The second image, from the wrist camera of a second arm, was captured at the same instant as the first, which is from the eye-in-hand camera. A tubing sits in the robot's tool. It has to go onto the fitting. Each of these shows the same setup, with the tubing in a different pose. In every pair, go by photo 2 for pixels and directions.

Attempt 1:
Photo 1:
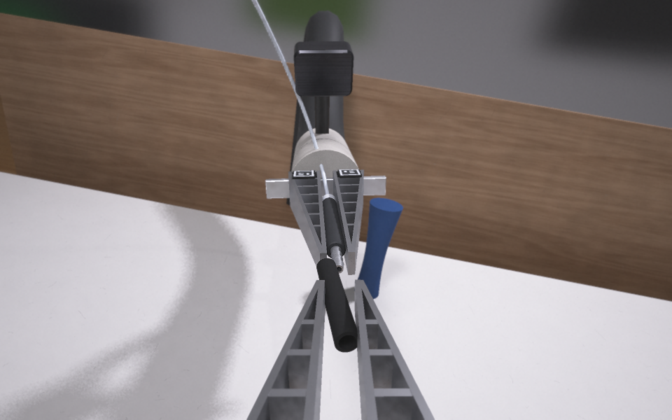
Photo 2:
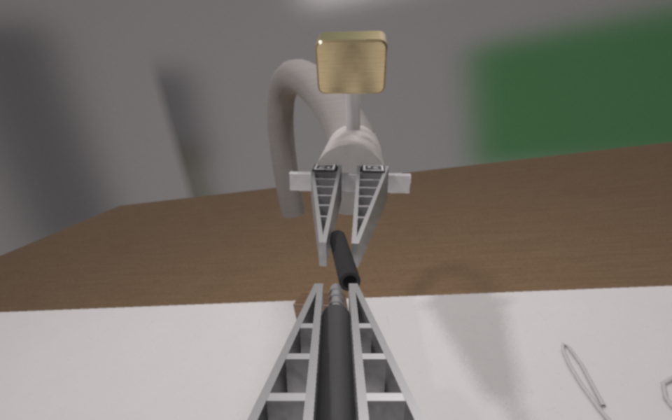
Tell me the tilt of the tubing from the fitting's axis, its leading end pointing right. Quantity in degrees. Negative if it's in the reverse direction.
6
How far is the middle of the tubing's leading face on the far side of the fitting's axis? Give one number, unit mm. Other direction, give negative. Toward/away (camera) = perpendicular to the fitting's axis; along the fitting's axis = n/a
-2.3
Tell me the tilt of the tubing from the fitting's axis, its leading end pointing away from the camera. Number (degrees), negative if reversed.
-2
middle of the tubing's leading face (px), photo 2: (350, 282)

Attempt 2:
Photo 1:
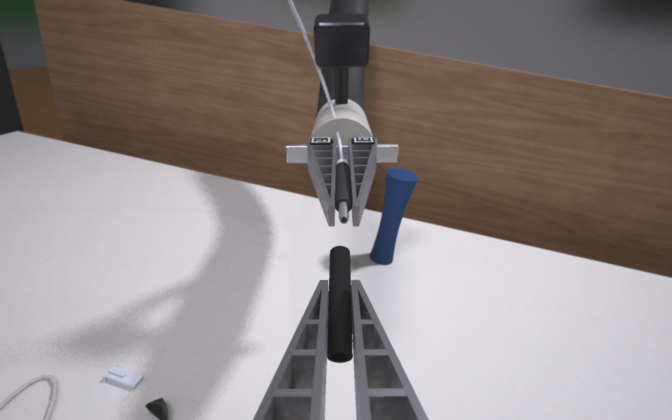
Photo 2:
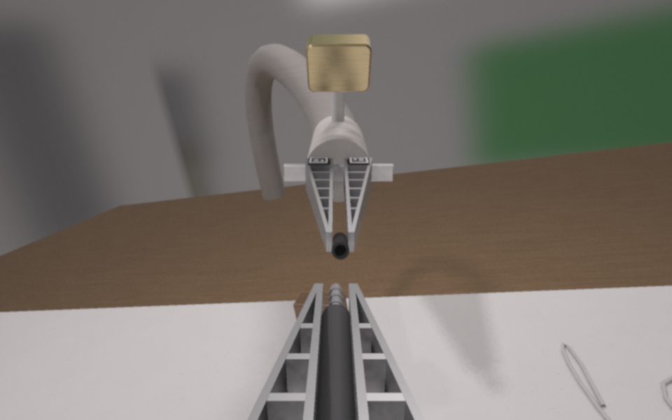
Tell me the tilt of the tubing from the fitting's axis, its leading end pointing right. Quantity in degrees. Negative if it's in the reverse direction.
0
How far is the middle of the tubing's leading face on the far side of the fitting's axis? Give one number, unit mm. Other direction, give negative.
-0.8
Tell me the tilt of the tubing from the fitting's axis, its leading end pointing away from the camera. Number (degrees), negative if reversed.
-18
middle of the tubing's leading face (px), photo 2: (340, 250)

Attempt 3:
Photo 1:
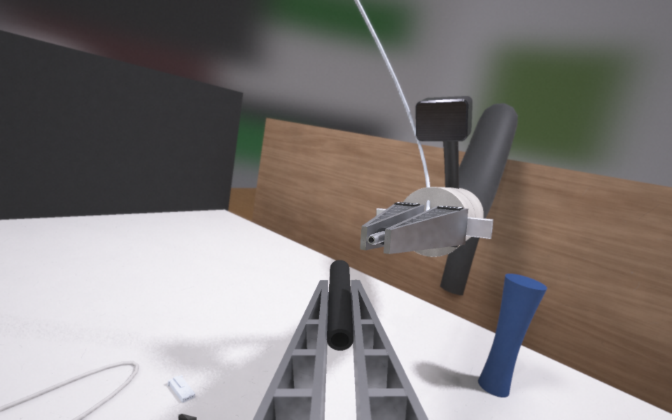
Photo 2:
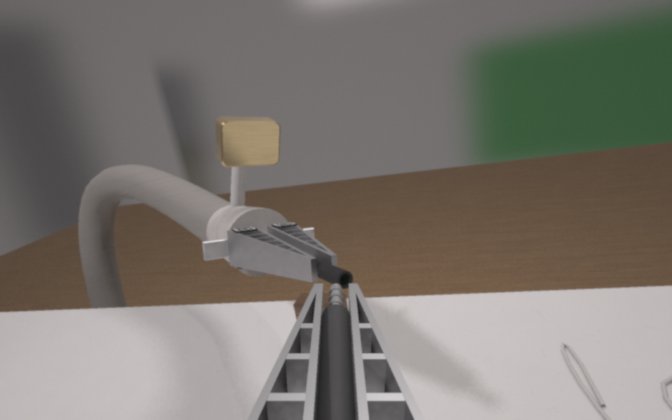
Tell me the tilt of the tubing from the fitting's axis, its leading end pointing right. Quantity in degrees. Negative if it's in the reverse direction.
28
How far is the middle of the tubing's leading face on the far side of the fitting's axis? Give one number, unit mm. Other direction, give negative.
11.1
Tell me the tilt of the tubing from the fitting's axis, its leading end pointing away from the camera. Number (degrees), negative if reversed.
-17
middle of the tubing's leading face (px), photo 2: (345, 279)

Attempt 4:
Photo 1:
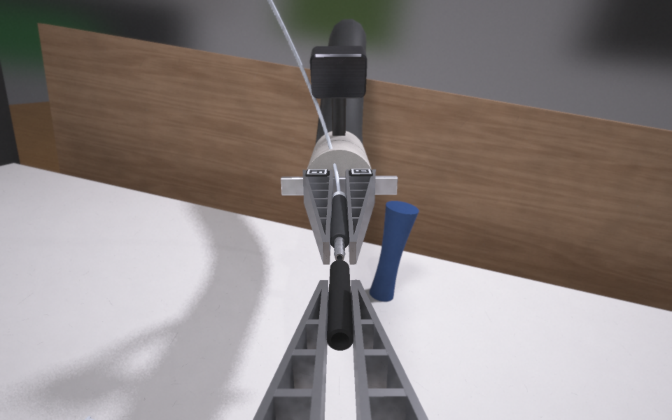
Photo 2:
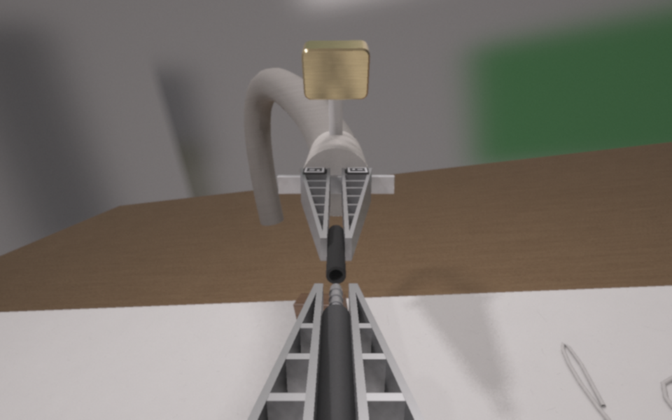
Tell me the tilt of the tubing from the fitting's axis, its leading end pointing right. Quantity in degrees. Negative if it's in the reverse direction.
0
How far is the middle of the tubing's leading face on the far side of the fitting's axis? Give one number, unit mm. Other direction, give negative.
0.0
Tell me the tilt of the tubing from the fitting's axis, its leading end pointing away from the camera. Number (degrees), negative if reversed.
0
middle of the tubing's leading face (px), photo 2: (335, 275)

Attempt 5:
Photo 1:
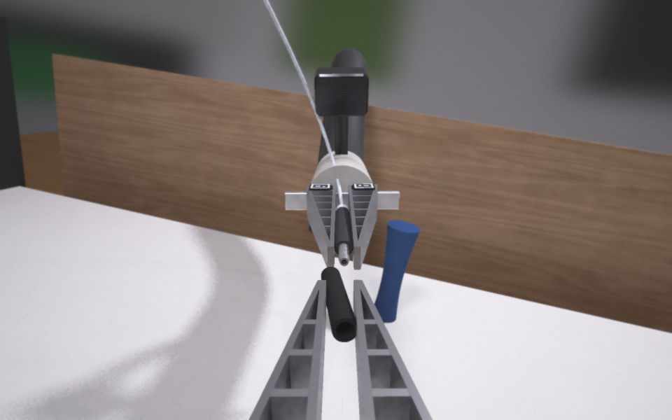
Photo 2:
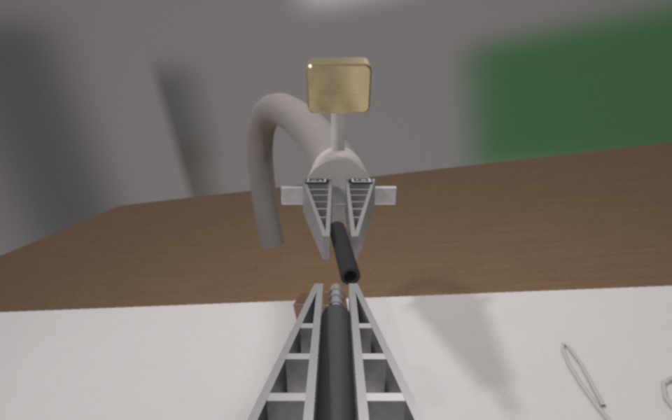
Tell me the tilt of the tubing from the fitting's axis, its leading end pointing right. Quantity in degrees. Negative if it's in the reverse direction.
7
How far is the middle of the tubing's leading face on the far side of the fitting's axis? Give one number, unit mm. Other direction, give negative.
1.8
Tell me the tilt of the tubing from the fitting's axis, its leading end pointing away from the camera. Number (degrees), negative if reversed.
4
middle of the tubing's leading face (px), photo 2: (350, 276)
